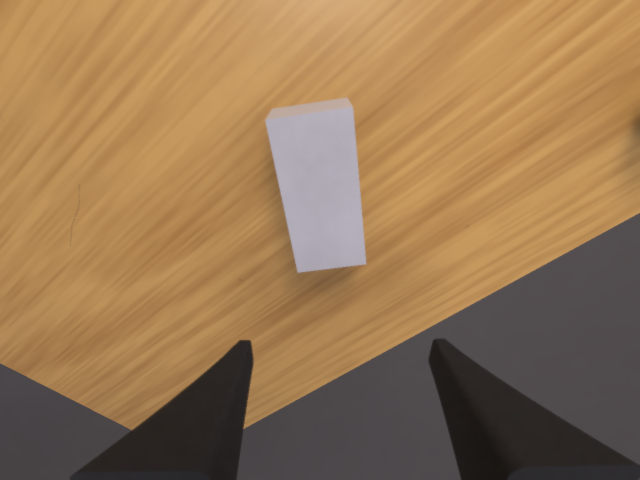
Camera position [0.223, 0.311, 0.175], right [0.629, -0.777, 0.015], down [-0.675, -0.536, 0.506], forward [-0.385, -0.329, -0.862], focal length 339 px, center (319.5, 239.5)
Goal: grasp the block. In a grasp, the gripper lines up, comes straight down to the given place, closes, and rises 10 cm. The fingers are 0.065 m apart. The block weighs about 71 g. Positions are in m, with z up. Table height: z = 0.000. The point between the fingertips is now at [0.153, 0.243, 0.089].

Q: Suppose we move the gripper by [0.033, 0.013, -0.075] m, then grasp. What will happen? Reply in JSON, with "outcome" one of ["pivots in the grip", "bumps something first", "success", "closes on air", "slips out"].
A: {"outcome": "bumps something first"}

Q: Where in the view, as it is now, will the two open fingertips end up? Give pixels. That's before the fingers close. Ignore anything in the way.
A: [290, 186] and [418, 186]

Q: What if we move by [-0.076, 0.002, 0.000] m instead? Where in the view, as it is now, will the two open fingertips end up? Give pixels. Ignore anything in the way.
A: [154, 441] and [300, 440]

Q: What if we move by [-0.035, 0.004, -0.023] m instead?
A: [210, 349] and [351, 348]
